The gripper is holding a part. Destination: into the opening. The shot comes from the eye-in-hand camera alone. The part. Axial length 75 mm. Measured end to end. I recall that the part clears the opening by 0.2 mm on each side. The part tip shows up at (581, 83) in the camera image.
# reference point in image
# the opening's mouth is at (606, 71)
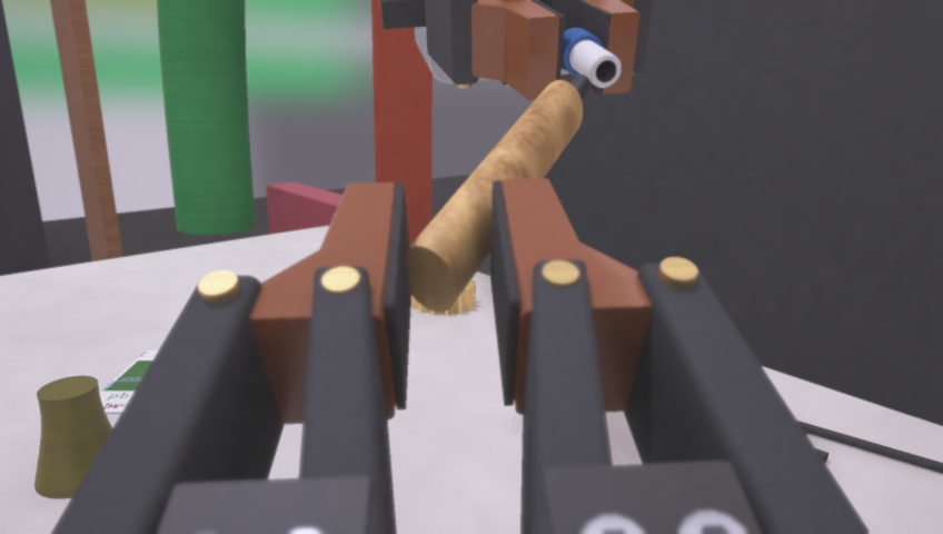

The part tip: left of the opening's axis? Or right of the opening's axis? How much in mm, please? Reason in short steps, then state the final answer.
Leading end at (581, 83), opening at (606, 71)
Gap along the axis ≈ 1.6 mm
Pushed straight in, it lands at (579, 82)
Its miss has a component of 25.9 px left
Scale that way ≈ 3.89 px/mm
Offset = 25.9 / 3.89 = 6.7 mm
=> Left, 6.7 mm

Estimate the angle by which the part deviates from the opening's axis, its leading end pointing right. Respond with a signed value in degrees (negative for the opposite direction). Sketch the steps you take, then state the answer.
Leading end at (581, 83)
50 mm back along its center line: (493, 197)
If it were straight, that would be at (680, 164)
The difference has a component of 161.1 px left
At about 5.26 px/mm, that's 161.1 / 5.26 = 30.6 mm
Its back end leans asin(30.6 / 50) = 38° that way, so its leading end points right
=> 38

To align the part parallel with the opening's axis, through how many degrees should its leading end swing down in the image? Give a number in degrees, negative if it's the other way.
10

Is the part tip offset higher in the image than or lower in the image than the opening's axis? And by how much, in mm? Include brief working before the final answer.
Leading end at (581, 83), opening at (606, 71)
Gap along the axis ≈ 1.6 mm
Pushed straight in, it lands at (579, 82)
Its miss has a component of 9.1 px down in the image
Scale that way ≈ 4.17 px/mm
Offset = 9.1 / 4.17 = 2.2 mm
=> Lower, 2.2 mm

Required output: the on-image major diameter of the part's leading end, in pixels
20 px

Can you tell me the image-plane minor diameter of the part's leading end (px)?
18 px

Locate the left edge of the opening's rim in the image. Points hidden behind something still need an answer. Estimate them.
(595, 72)

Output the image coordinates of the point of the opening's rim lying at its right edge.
(616, 70)

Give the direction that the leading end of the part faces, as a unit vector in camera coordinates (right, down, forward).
[0.45, -0.62, 0.64]

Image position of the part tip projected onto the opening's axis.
(608, 73)
